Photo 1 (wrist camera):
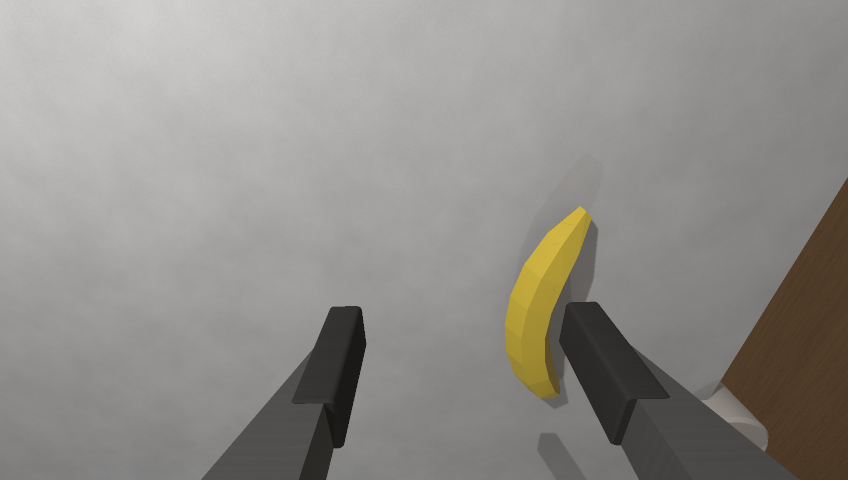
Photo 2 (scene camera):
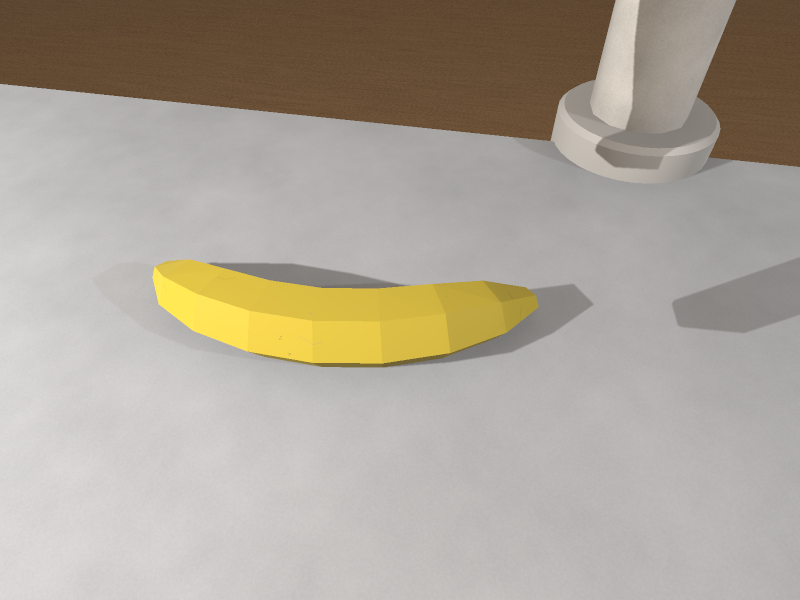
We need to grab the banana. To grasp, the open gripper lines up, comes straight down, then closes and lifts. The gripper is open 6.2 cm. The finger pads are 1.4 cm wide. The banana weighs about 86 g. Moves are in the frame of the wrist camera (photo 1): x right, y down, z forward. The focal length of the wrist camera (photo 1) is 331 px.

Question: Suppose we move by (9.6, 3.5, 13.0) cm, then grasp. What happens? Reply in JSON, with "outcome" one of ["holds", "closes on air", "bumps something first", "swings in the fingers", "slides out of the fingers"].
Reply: {"outcome": "bumps something first"}

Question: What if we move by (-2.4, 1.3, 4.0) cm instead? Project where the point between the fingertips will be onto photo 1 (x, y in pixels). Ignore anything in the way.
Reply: (396, 331)

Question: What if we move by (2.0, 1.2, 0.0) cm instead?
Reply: (526, 363)

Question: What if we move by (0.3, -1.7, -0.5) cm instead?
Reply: (476, 271)
